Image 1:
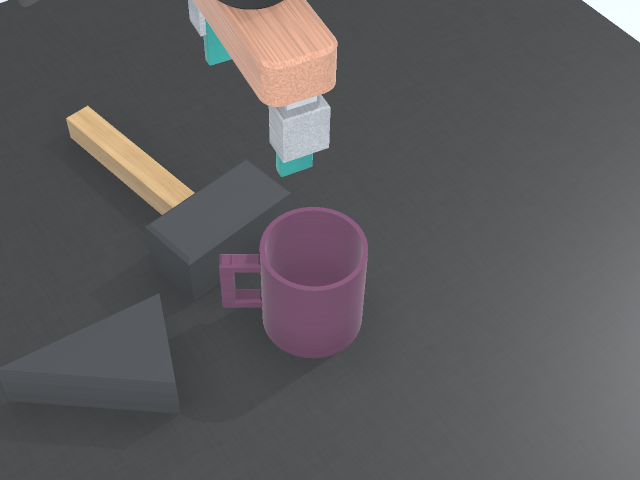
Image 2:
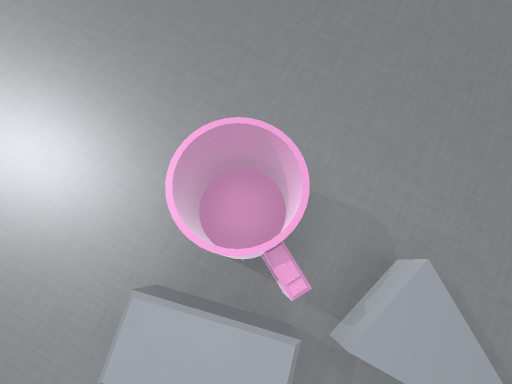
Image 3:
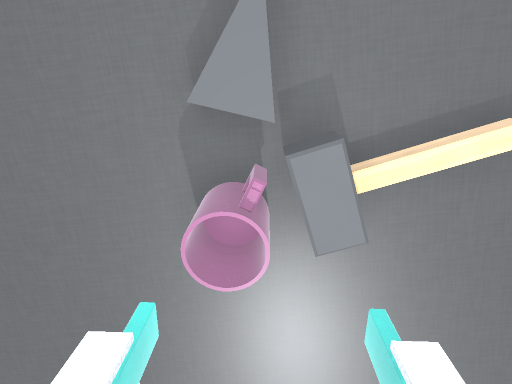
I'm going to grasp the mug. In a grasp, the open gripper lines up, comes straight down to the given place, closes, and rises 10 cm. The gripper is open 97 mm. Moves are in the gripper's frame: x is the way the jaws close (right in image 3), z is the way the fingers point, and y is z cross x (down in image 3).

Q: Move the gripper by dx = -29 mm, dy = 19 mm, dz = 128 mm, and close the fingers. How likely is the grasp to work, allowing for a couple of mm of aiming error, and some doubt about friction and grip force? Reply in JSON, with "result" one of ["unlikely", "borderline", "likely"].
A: {"result": "likely"}
